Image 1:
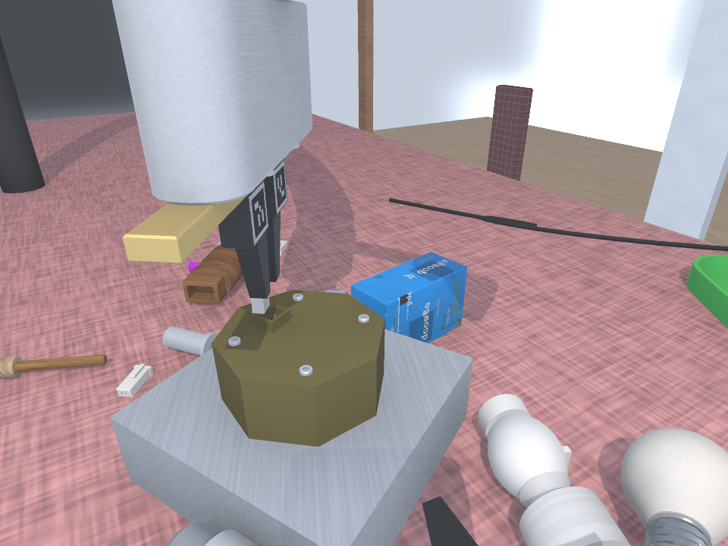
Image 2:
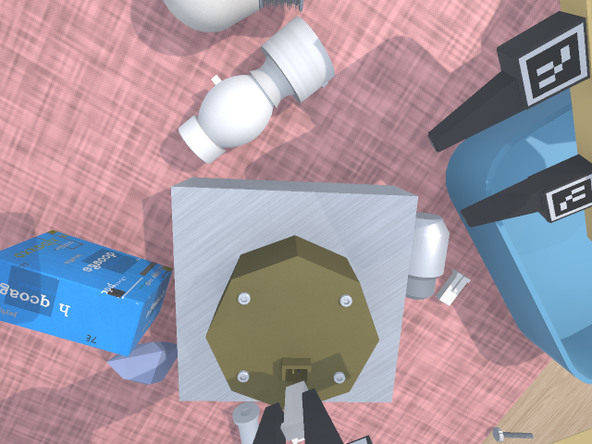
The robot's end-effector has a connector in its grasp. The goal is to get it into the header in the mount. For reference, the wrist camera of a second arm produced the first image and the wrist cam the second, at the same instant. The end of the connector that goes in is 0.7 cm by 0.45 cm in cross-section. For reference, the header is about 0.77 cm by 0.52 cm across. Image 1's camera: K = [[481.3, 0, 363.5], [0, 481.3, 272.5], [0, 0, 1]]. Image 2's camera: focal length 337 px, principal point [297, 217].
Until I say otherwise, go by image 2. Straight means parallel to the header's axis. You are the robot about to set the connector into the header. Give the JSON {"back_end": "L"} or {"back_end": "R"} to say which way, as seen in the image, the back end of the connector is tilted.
{"back_end": "L"}
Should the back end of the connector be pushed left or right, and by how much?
Right, 3°
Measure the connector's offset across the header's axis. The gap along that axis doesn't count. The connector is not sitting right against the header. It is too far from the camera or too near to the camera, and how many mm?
Too far from the camera, by 5.1 mm.
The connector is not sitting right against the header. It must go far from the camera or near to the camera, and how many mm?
Near to the camera, by 5.1 mm.
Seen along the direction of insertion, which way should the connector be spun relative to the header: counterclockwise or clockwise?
It should be spun clockwise.
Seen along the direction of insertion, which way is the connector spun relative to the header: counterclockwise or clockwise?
It's spun counterclockwise.
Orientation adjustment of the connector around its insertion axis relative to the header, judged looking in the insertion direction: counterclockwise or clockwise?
clockwise
